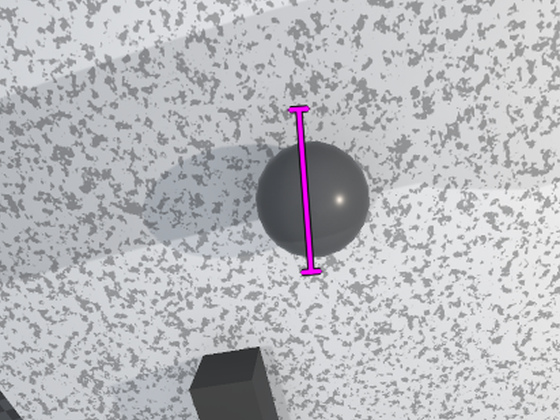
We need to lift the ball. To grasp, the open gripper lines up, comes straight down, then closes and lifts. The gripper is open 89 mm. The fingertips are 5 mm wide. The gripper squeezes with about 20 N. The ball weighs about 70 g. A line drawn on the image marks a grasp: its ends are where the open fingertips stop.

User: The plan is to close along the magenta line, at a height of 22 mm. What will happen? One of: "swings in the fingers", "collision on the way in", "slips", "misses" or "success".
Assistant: success
